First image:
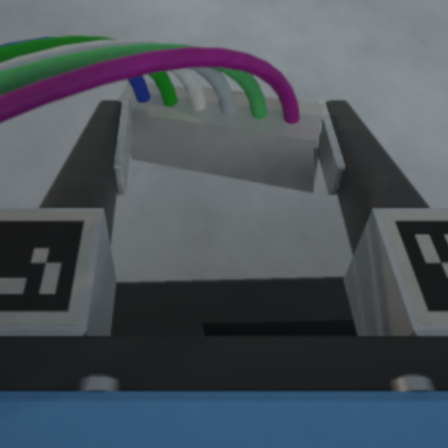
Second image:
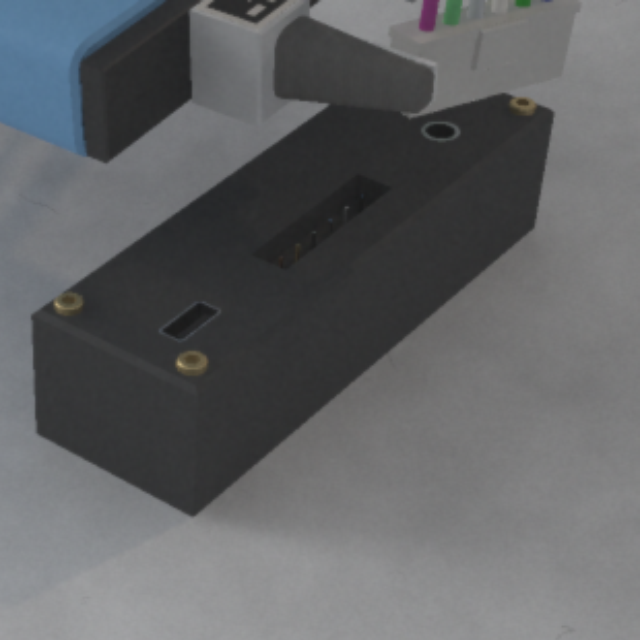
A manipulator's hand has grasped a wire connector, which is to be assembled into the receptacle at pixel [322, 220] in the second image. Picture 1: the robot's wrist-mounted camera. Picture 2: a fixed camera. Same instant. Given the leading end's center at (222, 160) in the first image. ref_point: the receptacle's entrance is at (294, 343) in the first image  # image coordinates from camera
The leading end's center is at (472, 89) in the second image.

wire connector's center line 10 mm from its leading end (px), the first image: (217, 128)
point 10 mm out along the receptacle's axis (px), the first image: (297, 323)
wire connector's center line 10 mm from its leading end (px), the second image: (481, 42)
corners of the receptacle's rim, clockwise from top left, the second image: (250, 254), (357, 174), (392, 187), (285, 269)
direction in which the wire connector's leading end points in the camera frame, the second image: [-0.01, 0.78, 0.62]
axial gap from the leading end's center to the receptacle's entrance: 33.2 mm
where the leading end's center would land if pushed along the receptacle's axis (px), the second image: (452, 230)
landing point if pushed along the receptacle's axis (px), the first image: (224, 243)
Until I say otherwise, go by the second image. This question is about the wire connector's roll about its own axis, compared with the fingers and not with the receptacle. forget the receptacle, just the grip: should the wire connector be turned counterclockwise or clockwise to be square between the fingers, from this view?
counterclockwise
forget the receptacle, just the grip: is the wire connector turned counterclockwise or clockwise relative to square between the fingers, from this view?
clockwise
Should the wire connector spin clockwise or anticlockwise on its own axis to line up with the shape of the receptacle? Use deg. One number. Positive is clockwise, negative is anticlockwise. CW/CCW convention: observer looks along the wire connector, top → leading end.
-18.4
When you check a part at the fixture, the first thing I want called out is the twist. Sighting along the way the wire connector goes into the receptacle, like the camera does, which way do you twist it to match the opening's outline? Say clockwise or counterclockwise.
counterclockwise
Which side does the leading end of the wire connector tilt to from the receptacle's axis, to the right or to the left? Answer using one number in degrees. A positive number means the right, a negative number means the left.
-2.8
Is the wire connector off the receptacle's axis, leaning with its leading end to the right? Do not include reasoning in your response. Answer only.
no
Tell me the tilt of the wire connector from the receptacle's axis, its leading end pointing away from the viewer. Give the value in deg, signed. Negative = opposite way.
-4.0
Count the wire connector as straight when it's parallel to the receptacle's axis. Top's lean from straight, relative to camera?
4.0° away from the camera.
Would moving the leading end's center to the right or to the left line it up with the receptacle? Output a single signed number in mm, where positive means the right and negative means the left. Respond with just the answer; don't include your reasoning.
-27.1
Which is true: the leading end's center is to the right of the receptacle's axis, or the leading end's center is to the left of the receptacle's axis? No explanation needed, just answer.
right
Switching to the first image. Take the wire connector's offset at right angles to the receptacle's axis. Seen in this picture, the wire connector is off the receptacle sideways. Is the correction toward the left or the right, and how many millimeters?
Toward the right, 17.1 mm
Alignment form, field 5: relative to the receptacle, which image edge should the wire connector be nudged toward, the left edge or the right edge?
Right edge
